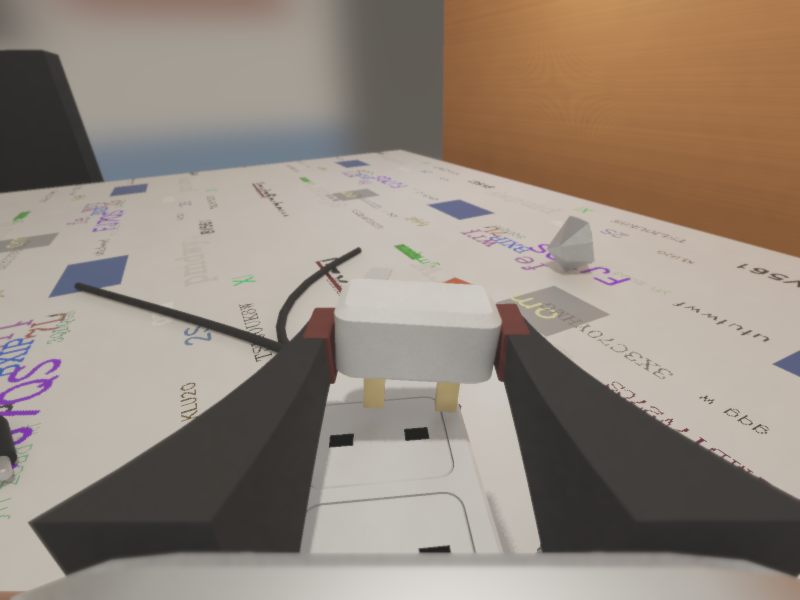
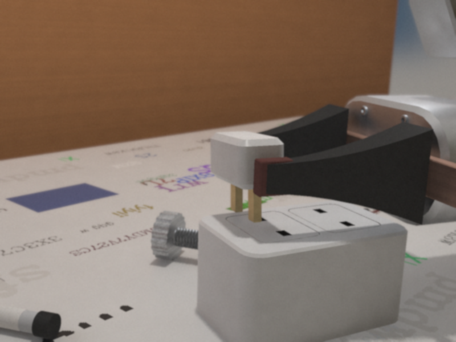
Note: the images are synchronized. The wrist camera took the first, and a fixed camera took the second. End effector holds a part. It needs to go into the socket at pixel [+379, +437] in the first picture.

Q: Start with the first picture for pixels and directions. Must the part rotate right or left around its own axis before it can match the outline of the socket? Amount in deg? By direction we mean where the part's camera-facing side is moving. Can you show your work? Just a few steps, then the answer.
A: Across its leading end, its midline runs from (363,404) to (455,409)
Matched to the socket, that would run from (363,407) to (454,405)
So it's rolled about 6° left
=> Right, 6°
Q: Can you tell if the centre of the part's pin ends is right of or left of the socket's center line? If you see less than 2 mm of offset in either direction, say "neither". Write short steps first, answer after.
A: Leading end at (409,406), socket at (379,437)
Gap along the axis ≈ 2.9 mm
Pushed straight in, it lands at (409,413)
Its miss has a component of 31.6 px right
Scale that way ≈ 3.31 px/mm
Offset = 31.6 / 3.31 = 9.5 mm
=> Right
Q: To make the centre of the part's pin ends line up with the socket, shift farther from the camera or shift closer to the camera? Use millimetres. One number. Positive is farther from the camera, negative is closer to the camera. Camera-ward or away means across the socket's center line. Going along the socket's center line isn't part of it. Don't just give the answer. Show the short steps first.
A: The first picture: leading end at (409,406), socket at (379,437)
The second picture: leading end at (245,216), socket at (271,225)
Let g be the gap along the axis, d the offset away from the first picture's camera, and s the offset to the right in the first picture
s ≈ 9.6 mm
In the first picture it looks 8.0 mm out along the axis: 0.7 g + 0.72 d - 0.04 s = 8.0
In the second picture it looks 3.9 mm out along the axis: 0.95 g - 0.16 d + 0.28 s = 3.9
Solving: g = 2.8 mm, d = 8.9 mm
=> -8.9
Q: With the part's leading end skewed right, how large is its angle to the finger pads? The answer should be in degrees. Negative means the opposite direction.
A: -5
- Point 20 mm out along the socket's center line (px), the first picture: (374,383)
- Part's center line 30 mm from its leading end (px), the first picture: (416,323)
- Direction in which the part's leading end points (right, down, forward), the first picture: [-0.05, 0.89, 0.46]
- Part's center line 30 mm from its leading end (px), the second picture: (245,153)
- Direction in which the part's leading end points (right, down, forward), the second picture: [0.01, 0.99, 0.16]
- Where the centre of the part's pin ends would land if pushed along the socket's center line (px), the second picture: (245,221)
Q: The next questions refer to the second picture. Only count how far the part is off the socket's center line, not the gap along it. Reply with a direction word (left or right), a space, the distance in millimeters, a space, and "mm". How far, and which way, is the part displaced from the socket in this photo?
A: left 12.4 mm
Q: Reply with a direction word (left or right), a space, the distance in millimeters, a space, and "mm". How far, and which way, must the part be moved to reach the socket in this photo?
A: right 12.4 mm
